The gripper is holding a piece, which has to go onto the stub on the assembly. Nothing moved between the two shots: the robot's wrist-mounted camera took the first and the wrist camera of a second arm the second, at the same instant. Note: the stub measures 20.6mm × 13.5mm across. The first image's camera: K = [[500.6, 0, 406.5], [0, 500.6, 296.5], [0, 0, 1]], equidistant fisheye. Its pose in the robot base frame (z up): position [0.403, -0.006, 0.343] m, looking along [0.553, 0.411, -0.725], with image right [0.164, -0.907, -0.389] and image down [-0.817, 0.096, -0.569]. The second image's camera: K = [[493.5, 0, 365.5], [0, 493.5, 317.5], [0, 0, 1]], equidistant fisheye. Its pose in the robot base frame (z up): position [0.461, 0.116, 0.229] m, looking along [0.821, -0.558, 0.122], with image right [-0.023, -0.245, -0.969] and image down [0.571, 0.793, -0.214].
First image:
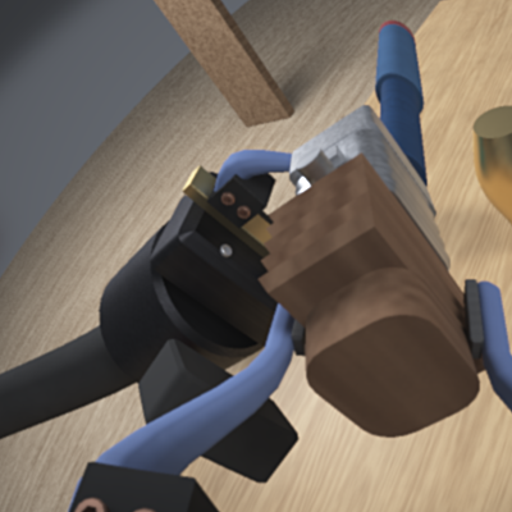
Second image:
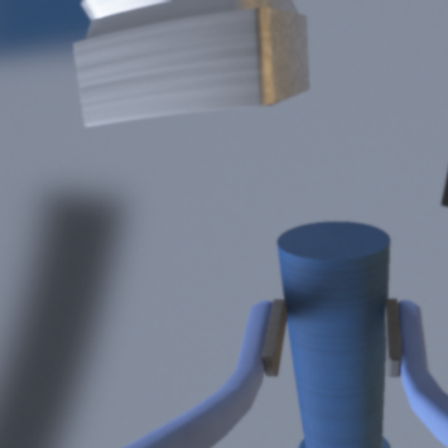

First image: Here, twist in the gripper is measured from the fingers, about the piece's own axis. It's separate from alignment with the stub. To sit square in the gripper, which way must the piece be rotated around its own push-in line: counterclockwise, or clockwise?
It must be rotated clockwise, by 30 degrees.
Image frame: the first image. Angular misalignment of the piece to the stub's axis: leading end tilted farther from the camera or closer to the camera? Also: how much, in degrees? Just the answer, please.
Farther, 7 deg
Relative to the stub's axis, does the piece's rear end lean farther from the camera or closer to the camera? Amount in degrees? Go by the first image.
Closer, 7 deg
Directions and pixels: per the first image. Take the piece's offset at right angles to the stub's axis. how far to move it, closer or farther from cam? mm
farther, 16.8 mm
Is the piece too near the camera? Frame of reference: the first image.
Yes
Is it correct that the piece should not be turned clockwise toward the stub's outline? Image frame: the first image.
Yes
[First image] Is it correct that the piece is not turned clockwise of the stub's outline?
No
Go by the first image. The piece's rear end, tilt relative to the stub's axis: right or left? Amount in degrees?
Right, 6 deg
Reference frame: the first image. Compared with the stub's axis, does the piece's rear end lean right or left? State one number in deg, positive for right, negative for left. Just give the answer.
6
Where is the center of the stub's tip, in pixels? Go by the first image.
[403, 174]
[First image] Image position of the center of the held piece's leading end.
[361, 172]
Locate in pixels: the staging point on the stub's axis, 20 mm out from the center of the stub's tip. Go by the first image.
[404, 209]
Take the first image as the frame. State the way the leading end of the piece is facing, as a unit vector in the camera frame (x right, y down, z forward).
[-0.15, -0.63, 0.76]
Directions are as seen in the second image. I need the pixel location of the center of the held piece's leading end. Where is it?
[201, 103]
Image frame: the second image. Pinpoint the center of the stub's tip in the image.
[333, 239]
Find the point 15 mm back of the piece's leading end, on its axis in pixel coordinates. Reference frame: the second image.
[193, 14]
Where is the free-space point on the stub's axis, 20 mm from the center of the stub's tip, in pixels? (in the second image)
[329, 134]
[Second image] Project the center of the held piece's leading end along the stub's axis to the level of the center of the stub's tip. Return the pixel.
[222, 238]
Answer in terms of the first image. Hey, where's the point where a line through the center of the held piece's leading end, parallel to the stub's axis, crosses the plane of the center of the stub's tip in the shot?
[365, 129]
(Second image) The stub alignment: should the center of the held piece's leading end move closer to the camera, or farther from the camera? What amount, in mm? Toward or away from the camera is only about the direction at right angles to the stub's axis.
Closer, 5.2 mm
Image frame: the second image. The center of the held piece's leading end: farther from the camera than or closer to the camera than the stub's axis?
Farther
